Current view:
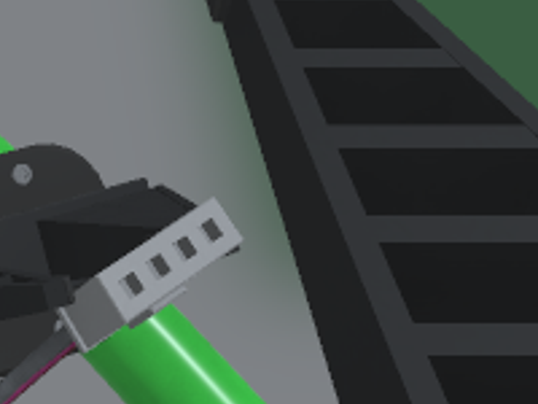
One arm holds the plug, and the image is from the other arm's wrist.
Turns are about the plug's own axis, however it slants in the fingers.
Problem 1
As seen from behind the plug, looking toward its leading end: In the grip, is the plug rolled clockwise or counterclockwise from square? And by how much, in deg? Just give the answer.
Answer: Clockwise, 14.1°
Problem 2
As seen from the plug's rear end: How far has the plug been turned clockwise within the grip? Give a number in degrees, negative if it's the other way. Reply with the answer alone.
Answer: 14.1
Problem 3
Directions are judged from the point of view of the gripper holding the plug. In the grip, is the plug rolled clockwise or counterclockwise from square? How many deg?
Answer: Clockwise, 14.1°
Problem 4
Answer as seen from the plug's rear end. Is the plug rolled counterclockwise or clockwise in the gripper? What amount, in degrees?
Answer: Clockwise, 14.1°
